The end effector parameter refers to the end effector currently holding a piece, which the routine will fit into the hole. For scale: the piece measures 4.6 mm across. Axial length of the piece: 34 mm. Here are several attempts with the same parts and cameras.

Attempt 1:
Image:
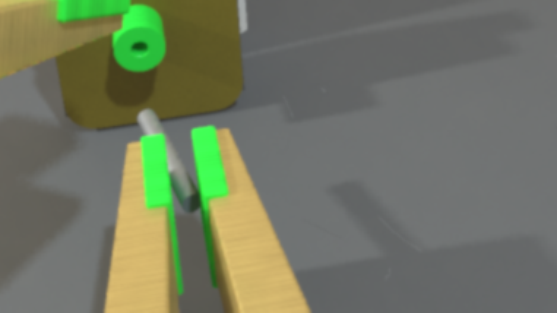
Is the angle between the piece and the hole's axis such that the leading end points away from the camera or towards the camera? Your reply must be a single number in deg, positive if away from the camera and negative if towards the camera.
3
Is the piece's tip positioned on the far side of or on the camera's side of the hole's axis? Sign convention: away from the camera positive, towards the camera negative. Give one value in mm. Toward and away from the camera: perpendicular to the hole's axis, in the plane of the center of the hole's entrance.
3
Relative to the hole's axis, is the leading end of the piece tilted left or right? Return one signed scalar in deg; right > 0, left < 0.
-14
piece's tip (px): (146, 117)
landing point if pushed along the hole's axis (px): (141, 59)

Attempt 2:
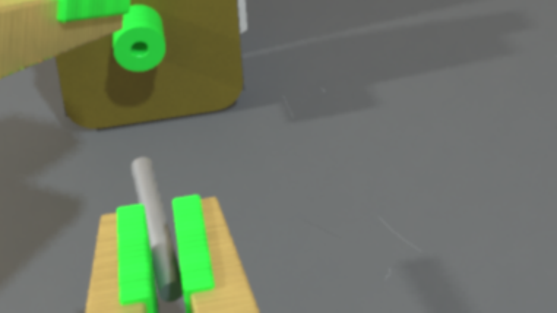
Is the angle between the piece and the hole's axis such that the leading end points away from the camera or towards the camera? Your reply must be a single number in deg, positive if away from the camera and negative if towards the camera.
0
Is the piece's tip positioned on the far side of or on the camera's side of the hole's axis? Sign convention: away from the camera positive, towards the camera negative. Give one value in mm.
-3
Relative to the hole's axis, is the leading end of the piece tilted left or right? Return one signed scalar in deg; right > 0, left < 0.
-6
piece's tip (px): (141, 166)
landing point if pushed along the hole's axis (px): (132, 39)

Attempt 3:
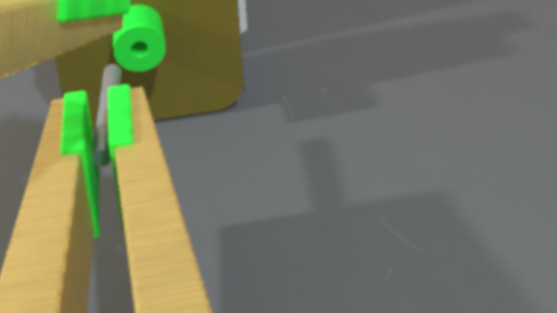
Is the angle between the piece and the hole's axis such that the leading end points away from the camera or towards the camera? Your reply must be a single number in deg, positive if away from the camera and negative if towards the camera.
0
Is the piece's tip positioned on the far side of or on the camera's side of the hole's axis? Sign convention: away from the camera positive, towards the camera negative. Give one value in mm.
1
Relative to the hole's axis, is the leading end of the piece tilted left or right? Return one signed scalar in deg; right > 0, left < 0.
5
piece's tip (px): (112, 71)
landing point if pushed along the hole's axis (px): (112, 53)

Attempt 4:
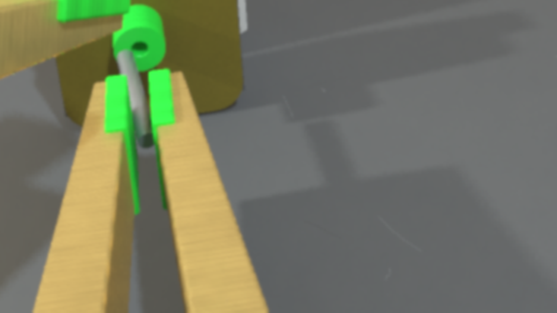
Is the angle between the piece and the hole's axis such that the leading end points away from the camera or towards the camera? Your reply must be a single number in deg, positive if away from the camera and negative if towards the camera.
-4
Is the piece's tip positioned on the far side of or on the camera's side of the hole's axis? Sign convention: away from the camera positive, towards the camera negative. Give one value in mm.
1
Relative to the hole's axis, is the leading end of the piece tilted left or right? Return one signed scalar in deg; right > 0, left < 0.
-7
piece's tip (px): (125, 57)
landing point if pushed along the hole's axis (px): (125, 53)

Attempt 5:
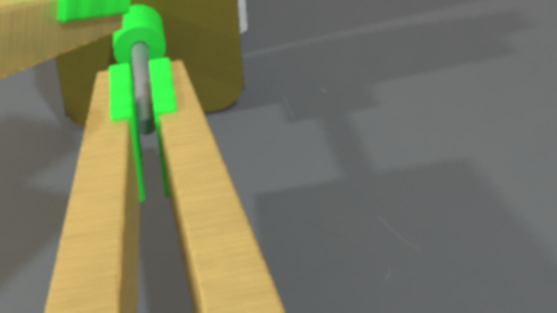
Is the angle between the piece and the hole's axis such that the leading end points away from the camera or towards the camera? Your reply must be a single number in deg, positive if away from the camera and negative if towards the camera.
0
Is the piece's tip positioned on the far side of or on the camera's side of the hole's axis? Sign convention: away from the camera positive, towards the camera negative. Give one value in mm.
0
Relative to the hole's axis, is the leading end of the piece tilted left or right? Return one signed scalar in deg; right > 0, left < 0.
0
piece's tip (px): (139, 49)
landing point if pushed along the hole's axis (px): (139, 49)

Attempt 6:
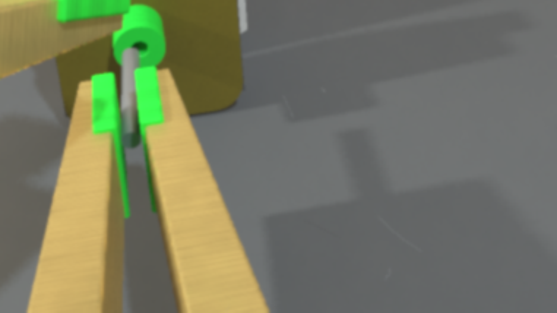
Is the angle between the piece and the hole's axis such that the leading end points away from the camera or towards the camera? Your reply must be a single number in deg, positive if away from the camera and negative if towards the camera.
-1
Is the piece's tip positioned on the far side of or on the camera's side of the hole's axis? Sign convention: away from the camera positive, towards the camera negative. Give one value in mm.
-3
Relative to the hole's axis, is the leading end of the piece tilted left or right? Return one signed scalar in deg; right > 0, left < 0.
2
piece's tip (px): (131, 55)
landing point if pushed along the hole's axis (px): (130, 40)

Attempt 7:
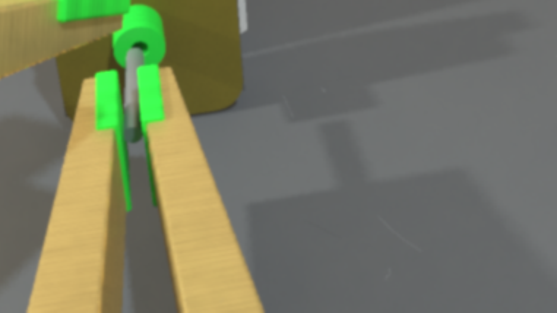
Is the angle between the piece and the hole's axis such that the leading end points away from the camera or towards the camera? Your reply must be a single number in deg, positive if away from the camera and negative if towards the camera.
0
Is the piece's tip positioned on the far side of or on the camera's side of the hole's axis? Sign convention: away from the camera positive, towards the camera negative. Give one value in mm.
0
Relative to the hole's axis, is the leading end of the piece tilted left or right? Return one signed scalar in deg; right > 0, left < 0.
3
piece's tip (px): (135, 55)
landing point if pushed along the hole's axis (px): (134, 49)

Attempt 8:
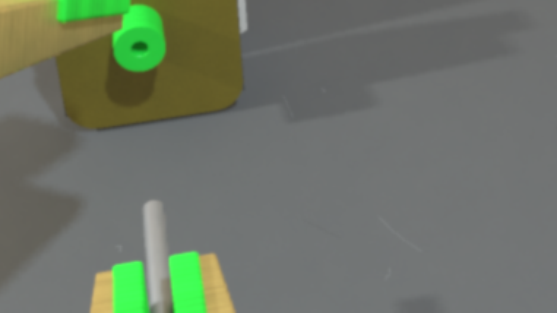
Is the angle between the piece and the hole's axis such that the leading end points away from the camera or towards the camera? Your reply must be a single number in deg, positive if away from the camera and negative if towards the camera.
0
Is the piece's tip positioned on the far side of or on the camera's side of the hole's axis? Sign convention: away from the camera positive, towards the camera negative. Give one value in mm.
0
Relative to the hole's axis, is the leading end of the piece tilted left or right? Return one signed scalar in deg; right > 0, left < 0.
0
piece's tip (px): (153, 209)
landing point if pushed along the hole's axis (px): (139, 49)
